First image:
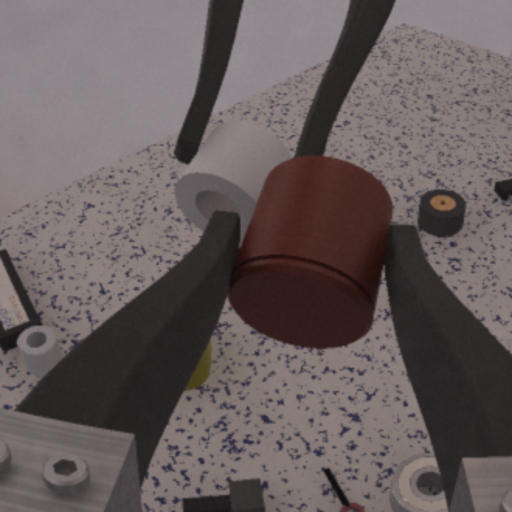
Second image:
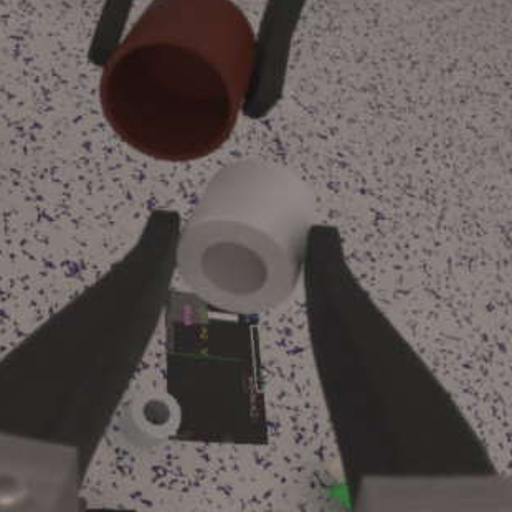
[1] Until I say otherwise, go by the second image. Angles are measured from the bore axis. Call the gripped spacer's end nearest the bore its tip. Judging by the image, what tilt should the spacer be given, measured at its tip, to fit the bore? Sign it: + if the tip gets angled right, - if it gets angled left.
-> -7°

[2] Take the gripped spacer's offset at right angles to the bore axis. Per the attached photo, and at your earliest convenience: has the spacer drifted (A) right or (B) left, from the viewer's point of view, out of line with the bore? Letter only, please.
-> A

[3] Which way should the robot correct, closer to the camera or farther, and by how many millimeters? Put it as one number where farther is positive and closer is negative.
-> -16.9 mm

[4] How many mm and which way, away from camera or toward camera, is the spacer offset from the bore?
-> 16.9 mm away from the camera.
